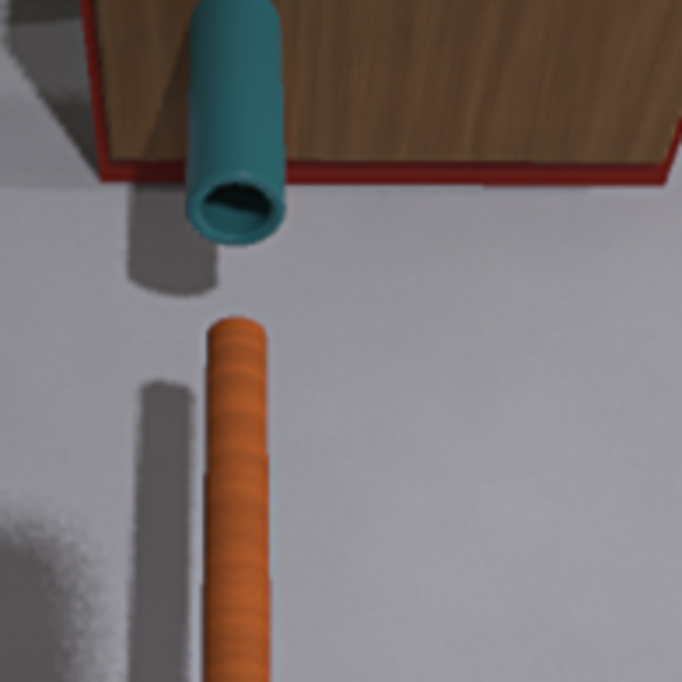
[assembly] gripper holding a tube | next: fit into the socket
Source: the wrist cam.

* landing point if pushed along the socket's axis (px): [235, 209]
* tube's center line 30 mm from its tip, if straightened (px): [237, 575]
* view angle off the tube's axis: 49°
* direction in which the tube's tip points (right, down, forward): [-0.02, -0.86, 0.51]

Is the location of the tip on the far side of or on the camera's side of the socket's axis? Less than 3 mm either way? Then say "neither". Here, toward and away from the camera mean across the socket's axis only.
neither
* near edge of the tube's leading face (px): [236, 316]
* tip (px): [236, 337]
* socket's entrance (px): [235, 212]
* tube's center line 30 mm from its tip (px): [236, 575]
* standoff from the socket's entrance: 19.2 mm
